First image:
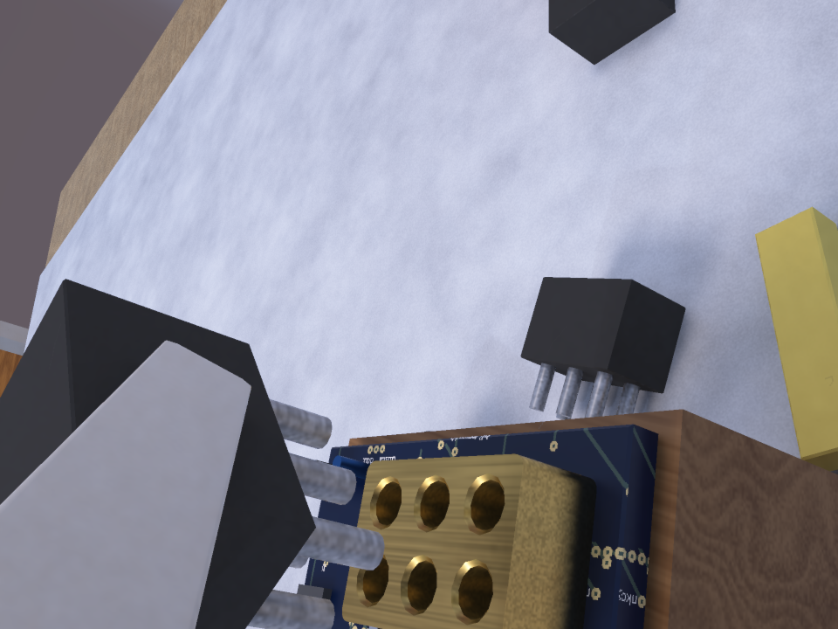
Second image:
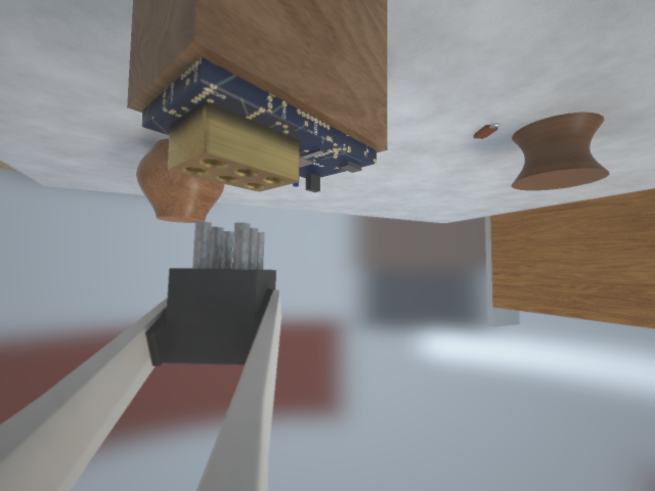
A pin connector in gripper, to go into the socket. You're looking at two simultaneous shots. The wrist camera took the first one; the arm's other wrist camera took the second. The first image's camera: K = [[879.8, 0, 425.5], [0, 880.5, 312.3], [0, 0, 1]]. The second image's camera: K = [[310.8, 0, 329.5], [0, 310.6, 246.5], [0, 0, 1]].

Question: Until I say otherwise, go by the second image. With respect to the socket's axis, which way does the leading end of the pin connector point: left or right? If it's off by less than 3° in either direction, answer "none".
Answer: none

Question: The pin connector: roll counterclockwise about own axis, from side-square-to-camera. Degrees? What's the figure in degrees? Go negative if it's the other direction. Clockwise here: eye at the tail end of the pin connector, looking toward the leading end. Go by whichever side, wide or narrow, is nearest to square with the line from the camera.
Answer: 16

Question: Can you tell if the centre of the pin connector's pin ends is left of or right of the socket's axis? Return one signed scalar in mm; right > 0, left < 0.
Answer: 0

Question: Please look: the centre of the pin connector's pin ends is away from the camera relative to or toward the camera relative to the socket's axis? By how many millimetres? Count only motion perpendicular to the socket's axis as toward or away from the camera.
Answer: 0 mm

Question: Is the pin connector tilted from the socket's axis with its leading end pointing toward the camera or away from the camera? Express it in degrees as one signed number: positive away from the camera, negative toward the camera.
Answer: 0

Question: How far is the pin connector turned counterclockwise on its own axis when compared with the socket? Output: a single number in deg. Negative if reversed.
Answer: -42

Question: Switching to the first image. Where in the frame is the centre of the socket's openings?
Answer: [424, 543]

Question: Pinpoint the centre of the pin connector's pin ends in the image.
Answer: [323, 519]

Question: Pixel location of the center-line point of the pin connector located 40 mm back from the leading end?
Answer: [30, 448]

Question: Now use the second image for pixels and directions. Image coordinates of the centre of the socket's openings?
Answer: [237, 176]

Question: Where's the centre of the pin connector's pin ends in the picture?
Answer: [234, 228]

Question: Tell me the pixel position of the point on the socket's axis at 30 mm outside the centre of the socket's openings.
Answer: [234, 260]

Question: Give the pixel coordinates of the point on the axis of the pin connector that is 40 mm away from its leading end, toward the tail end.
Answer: [228, 344]

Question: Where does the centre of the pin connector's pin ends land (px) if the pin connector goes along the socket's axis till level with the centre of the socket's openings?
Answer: [235, 175]

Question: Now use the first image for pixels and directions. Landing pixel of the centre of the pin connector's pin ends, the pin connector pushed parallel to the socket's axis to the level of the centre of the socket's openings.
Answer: [427, 543]
